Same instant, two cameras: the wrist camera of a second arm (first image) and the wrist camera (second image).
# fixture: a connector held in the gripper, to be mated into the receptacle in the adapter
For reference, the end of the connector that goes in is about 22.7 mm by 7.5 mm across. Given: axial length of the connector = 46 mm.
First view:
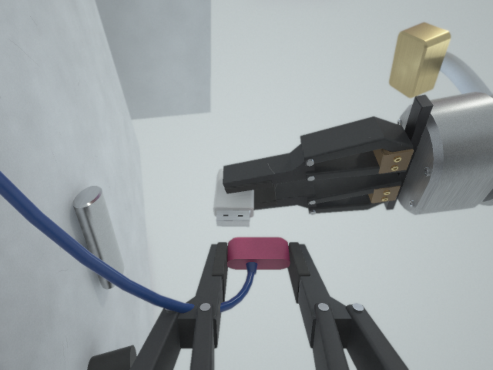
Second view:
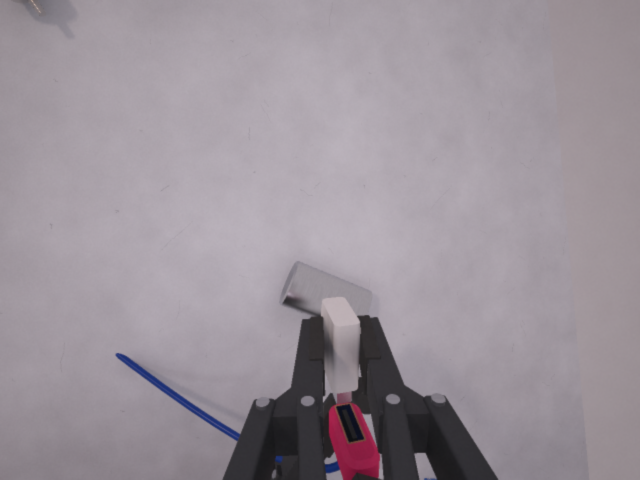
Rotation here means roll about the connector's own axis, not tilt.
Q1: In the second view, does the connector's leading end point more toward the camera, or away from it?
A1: Away
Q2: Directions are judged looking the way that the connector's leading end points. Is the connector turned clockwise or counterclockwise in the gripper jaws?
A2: Counterclockwise
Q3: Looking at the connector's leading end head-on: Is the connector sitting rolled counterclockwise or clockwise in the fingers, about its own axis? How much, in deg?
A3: Clockwise, 13°
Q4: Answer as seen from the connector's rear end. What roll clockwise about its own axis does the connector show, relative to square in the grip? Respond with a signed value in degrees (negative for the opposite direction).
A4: -13
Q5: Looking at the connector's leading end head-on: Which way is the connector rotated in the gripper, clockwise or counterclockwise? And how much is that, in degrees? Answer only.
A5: Clockwise, 13°
